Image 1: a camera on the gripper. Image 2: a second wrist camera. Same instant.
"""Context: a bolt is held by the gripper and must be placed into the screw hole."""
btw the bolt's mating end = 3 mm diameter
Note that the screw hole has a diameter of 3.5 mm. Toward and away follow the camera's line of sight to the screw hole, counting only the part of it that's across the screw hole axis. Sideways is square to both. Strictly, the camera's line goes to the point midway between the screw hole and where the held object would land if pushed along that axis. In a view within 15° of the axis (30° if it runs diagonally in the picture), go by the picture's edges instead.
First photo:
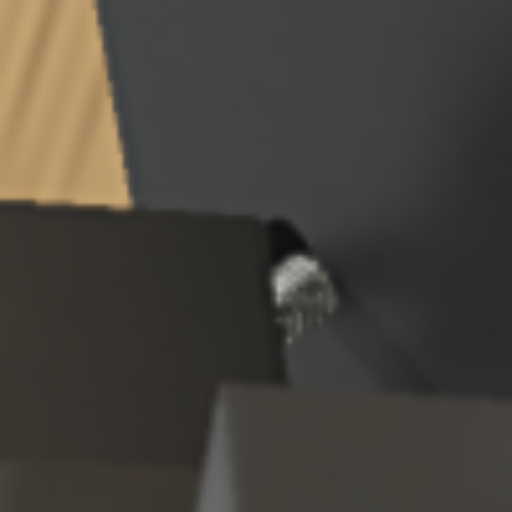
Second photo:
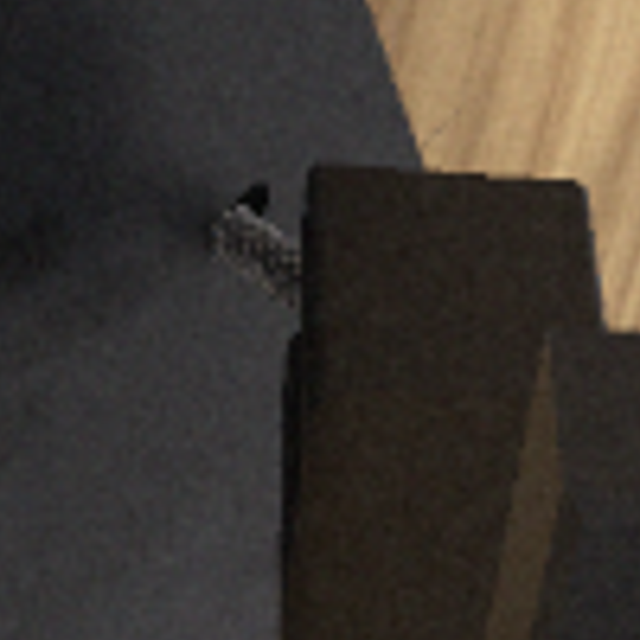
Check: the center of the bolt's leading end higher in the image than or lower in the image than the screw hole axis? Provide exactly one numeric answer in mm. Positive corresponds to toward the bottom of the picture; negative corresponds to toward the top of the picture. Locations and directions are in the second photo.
+1.4

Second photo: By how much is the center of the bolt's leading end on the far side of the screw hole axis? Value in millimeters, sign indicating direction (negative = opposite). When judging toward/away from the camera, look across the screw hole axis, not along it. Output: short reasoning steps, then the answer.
The second photo: tip at (228, 233), screw hole at (248, 212)
The first photo: tip at (311, 286), screw hole at (287, 255)
Let g be the gap along the axis, d the offset away from the second photo's camera, and s the offset downward in the second photo
s ≈ 1.4 mm
In the second photo it looks -0.3 mm out along the axis: 0.91 g + 0.41 d = -0.3
In the first photo it looks 1.7 mm across the axis (down is positive): -0.99 d + 0.14 s = 1.7
Solving: g = 0.4 mm, d = -1.5 mm
So: -1.5
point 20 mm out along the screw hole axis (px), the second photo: (593, 403)
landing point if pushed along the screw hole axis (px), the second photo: (223, 230)
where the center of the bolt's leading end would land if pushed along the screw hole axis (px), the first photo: (316, 284)
